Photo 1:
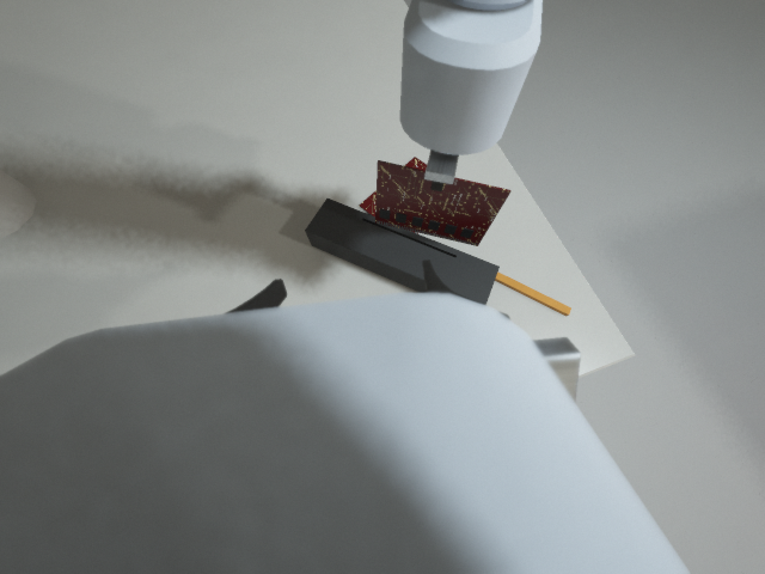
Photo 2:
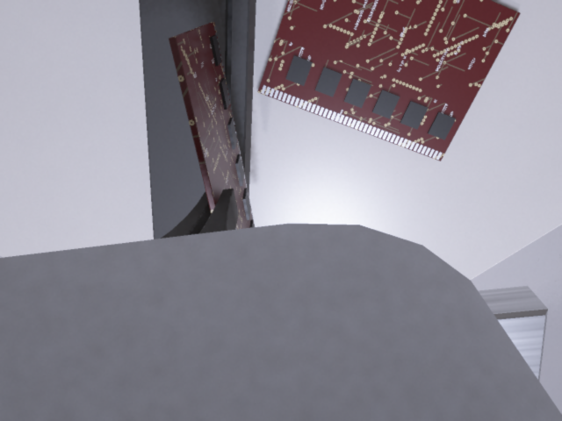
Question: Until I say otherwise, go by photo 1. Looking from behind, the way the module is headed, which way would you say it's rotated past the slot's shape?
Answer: Counterclockwise.
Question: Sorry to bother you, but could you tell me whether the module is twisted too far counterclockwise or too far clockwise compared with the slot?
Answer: Counterclockwise
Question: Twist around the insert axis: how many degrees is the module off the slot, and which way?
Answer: 12°, counterclockwise
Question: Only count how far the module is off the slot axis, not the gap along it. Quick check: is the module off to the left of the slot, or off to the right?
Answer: It's off to the right.
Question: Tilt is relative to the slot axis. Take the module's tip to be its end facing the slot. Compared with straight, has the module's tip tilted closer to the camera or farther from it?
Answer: Closer to the camera.
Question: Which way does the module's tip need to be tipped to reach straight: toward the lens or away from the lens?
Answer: Away from the lens, by 2°.
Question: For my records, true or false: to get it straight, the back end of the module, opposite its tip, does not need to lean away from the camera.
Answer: True
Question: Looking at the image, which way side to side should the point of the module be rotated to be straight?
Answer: Right
